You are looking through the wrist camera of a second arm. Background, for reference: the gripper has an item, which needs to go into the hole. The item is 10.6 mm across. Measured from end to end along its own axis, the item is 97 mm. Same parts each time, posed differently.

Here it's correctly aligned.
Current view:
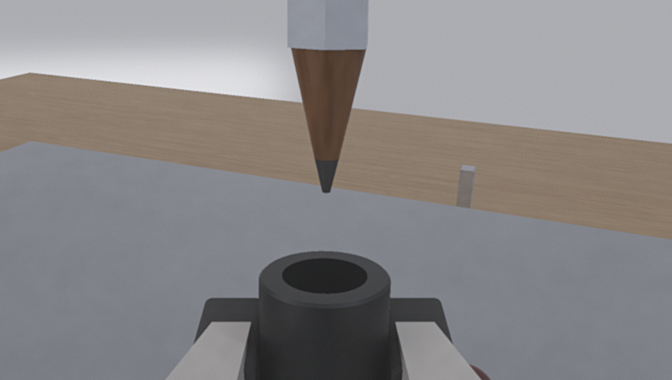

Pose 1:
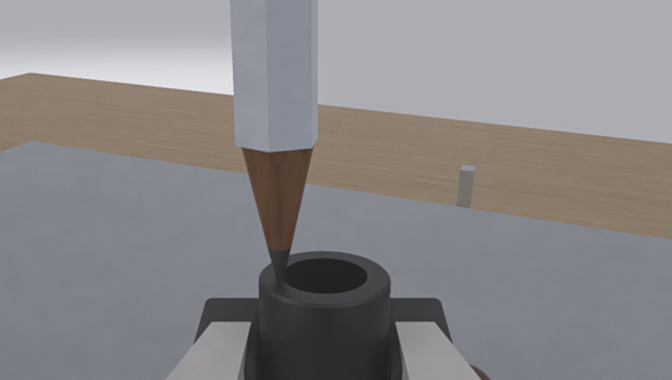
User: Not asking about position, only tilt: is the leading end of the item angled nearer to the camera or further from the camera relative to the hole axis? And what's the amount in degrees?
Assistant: 0 degrees
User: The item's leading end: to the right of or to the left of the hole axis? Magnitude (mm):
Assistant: 5.9 mm left
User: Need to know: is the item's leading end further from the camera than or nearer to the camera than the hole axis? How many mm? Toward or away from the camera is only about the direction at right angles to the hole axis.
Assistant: 1.4 mm nearer
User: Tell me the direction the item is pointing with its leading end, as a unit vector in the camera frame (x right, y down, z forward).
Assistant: [0.00, 0.96, 0.29]

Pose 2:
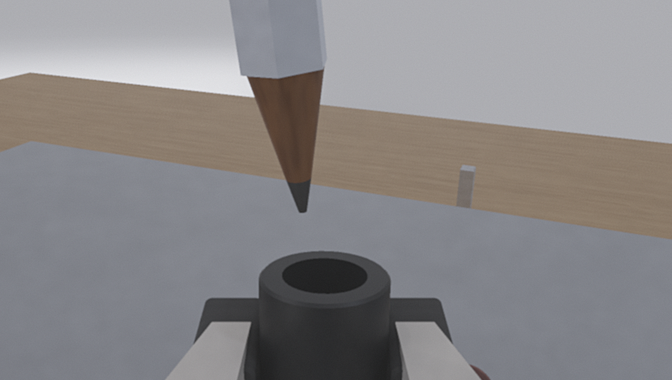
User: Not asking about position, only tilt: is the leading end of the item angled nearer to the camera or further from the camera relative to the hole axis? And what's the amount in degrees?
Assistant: 6 degrees further
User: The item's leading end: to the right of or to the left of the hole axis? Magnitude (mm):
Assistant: 2.9 mm left
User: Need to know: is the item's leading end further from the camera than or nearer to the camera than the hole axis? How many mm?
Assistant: 2.5 mm nearer
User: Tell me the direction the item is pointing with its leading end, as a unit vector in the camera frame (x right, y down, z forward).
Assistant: [0.10, 0.91, 0.39]

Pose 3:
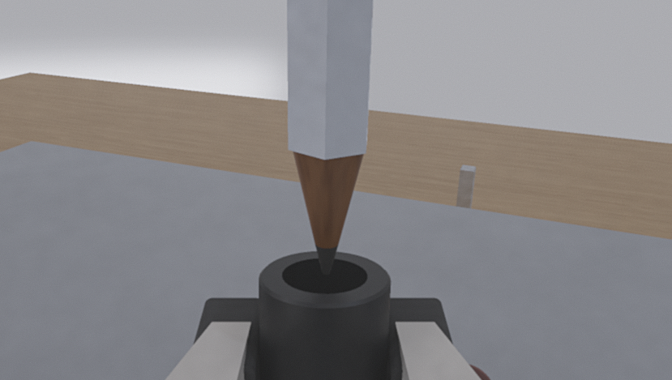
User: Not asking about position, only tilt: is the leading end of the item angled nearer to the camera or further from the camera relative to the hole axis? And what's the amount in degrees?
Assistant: 7 degrees further
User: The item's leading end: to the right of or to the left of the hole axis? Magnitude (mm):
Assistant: 0.2 mm right
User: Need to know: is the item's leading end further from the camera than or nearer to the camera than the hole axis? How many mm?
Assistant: 0.3 mm further
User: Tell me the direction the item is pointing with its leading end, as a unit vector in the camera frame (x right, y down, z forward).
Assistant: [-0.01, 0.91, 0.40]

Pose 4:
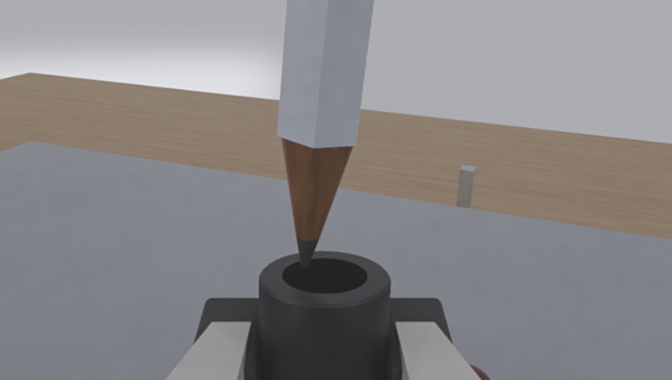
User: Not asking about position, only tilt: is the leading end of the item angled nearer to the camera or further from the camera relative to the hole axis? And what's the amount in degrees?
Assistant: 6 degrees further
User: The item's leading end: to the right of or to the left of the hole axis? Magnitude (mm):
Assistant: 2.6 mm left
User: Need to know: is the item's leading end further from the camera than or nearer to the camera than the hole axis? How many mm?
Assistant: 0.8 mm nearer
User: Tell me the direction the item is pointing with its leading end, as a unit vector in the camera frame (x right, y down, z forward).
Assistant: [-0.10, 0.92, 0.39]

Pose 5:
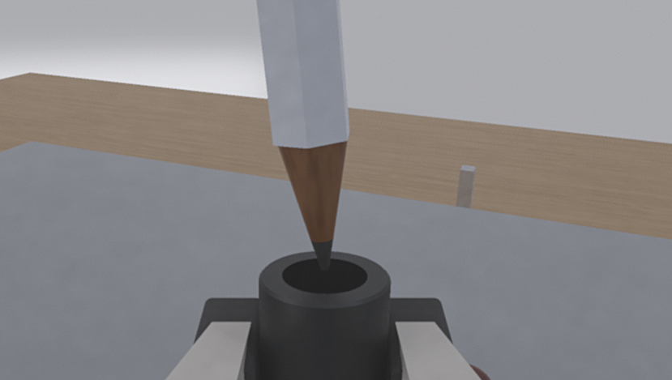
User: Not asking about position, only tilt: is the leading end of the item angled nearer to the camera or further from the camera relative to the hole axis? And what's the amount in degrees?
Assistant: 1 degree further
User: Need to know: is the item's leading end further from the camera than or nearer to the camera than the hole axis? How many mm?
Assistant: 1.5 mm further
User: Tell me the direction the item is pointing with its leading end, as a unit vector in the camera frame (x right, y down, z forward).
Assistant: [0.09, 0.95, 0.30]

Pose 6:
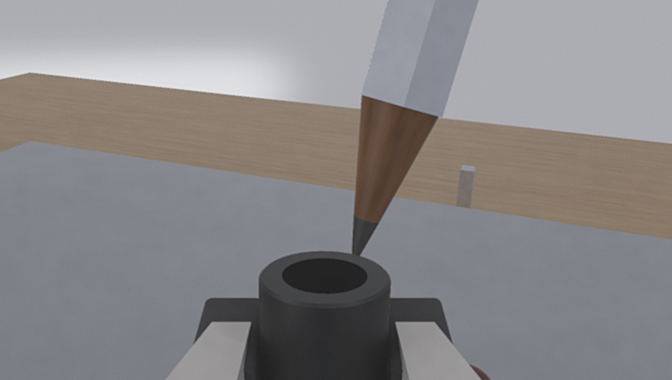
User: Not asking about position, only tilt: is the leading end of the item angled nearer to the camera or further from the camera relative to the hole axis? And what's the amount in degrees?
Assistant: 7 degrees nearer
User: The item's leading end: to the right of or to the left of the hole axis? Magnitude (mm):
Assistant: 3.8 mm right
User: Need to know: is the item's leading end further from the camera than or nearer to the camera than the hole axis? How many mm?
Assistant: 7.7 mm nearer
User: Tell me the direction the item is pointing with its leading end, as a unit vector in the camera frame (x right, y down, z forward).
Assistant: [-0.27, 0.95, 0.17]

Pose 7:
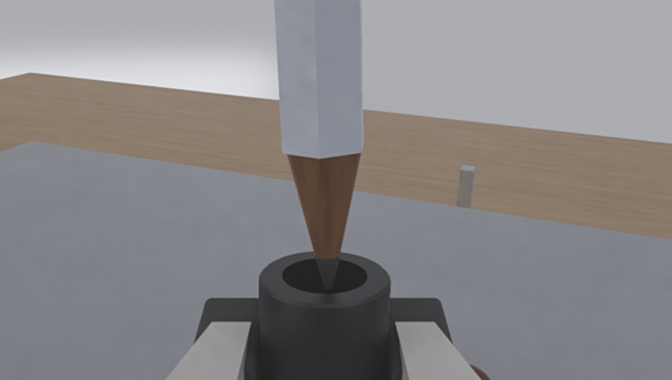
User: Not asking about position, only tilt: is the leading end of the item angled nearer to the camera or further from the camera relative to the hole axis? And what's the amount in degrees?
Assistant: 0 degrees
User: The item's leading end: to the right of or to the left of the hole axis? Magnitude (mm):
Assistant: 0.5 mm right
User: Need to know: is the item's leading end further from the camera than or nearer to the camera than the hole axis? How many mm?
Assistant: 4.1 mm nearer
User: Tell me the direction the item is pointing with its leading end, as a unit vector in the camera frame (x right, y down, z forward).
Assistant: [0.03, 0.96, 0.29]
